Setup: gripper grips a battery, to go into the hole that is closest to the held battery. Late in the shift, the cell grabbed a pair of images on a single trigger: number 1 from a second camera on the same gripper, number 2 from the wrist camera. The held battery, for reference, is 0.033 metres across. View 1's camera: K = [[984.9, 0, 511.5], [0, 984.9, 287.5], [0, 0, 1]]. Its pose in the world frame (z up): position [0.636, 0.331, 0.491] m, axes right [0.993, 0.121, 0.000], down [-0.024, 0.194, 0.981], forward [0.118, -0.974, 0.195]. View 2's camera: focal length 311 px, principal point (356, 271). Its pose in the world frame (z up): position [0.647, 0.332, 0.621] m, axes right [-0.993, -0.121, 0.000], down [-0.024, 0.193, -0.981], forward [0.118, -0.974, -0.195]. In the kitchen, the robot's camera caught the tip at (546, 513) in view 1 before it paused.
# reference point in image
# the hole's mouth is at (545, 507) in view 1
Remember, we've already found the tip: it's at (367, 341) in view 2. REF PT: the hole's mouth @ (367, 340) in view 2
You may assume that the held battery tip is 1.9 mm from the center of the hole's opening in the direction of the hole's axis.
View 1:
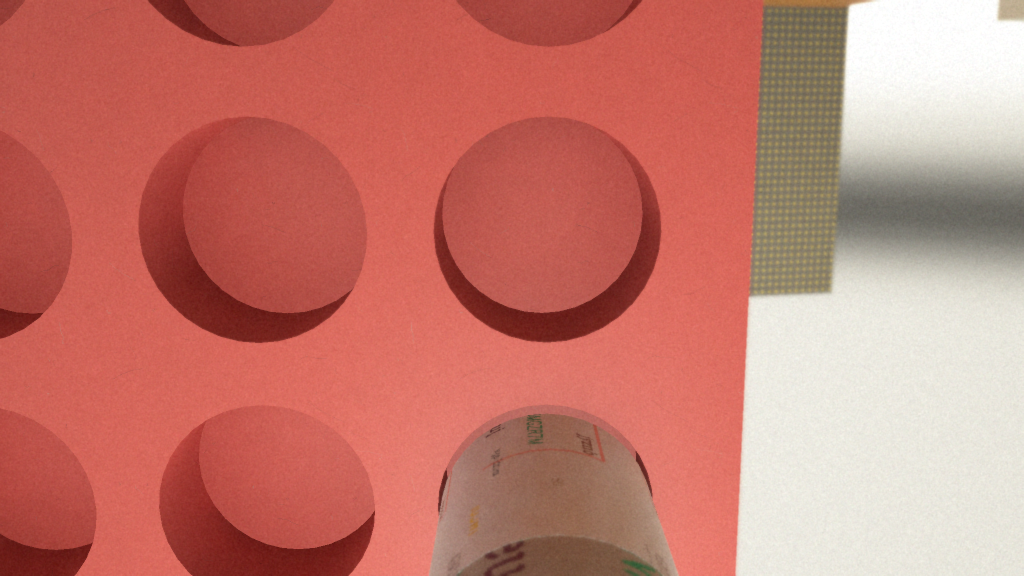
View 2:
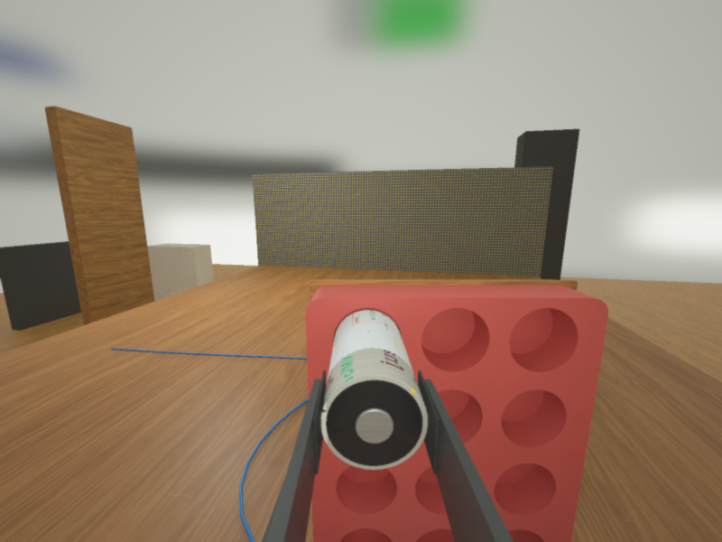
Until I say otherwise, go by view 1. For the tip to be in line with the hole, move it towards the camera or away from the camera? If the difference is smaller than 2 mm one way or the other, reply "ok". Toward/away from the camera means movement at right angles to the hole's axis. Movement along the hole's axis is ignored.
ok

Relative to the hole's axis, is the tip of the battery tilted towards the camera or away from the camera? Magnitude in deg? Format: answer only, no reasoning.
away, 0.1°
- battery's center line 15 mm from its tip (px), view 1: (549, 557)
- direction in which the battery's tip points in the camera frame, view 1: [0.00, -0.20, 0.98]
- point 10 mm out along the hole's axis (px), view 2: (368, 348)
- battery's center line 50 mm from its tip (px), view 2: (372, 402)
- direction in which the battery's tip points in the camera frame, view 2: [0.00, -0.20, 0.98]
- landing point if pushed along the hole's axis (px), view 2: (367, 340)
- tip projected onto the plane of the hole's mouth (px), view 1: (545, 508)

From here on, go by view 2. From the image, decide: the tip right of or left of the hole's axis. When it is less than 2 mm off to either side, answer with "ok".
ok

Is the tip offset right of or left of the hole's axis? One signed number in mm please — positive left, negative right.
0.0
